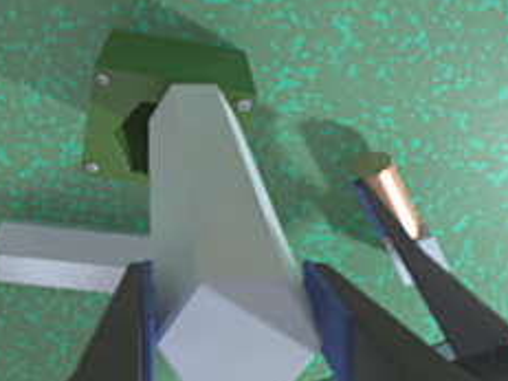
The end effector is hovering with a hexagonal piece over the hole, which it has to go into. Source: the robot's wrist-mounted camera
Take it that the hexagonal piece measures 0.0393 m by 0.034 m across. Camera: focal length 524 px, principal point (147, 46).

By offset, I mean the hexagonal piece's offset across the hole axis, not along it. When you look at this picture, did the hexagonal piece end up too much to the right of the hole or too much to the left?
right

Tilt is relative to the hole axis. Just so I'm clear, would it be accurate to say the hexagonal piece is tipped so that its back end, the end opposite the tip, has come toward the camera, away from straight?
Yes

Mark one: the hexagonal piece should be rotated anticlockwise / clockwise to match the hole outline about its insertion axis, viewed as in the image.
clockwise

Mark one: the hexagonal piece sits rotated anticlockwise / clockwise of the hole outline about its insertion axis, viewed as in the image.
anticlockwise

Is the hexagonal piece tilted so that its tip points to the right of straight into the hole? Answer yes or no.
no

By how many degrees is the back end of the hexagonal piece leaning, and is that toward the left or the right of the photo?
4°, toward the right.

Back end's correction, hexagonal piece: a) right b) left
b

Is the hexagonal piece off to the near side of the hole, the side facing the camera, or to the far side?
near
